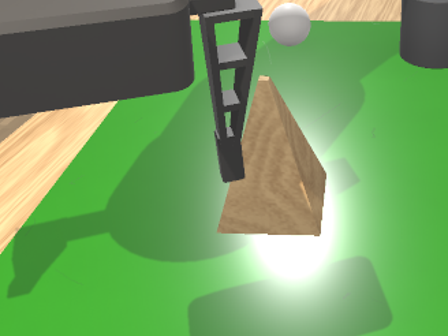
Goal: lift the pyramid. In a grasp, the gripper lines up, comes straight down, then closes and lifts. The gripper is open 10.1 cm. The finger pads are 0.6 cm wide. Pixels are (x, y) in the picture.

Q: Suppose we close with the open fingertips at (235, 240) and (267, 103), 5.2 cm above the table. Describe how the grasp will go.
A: It's held firmly, and lifts cleanly.
